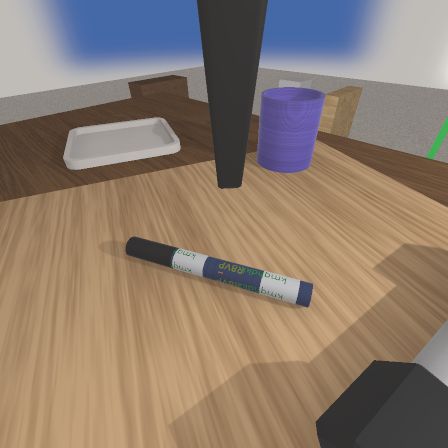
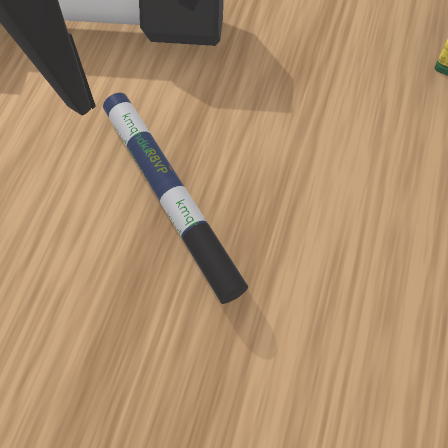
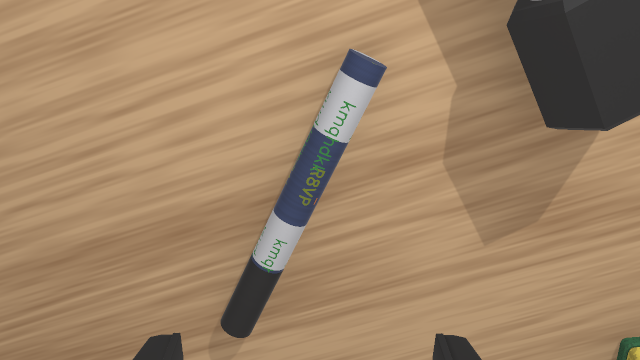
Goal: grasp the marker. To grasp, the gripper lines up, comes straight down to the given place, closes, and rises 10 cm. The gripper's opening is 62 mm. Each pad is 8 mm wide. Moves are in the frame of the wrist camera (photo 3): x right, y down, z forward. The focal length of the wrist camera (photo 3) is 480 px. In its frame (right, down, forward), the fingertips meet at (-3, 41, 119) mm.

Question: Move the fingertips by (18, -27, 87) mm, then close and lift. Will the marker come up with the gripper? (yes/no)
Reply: no

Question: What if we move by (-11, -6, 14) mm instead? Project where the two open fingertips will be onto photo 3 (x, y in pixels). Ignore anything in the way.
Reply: (155, 306) and (380, 307)

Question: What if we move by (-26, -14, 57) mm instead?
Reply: (155, 253) and (325, 254)

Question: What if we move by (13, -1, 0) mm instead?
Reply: (233, 339) and (484, 339)
